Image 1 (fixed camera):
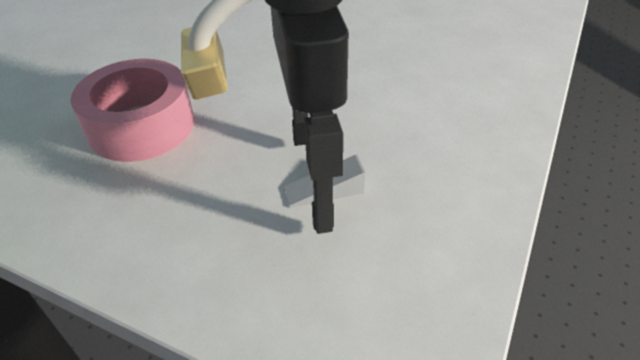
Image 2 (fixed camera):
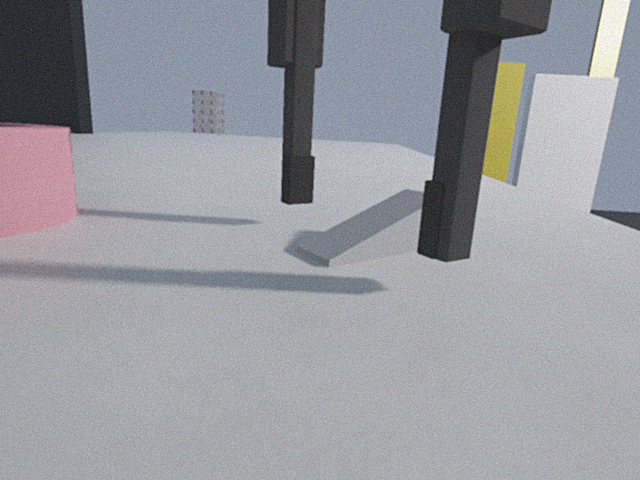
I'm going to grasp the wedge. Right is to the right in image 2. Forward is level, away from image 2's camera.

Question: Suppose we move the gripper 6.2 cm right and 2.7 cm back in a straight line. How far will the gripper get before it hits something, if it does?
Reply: About 4.6 cm
